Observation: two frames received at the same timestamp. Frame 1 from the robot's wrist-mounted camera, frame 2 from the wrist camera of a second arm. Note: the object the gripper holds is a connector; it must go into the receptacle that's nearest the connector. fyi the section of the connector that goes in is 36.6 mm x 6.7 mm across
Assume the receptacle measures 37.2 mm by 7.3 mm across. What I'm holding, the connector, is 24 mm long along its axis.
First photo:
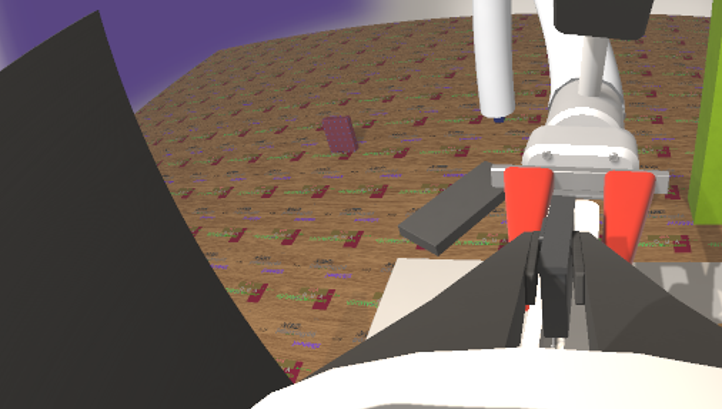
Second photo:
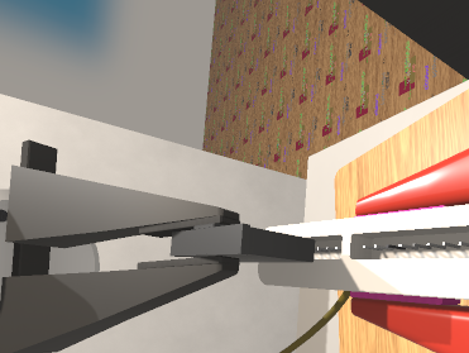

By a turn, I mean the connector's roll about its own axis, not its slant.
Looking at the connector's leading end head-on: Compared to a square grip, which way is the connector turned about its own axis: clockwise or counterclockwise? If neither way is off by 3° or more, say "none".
counterclockwise

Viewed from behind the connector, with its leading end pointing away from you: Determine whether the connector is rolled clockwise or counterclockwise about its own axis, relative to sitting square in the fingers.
clockwise

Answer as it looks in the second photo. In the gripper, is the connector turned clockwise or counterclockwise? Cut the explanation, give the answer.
clockwise

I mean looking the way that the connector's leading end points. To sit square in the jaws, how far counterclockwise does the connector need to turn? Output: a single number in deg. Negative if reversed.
4.4
